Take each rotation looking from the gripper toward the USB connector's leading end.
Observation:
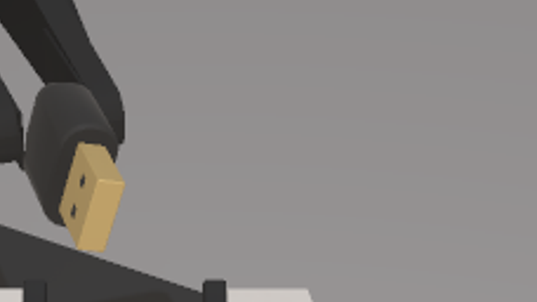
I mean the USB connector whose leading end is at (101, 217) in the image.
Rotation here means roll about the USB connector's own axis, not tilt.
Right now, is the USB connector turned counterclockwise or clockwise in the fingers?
counterclockwise
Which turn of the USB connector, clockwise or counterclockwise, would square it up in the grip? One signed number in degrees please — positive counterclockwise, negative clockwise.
-17
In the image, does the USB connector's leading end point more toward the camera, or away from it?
toward
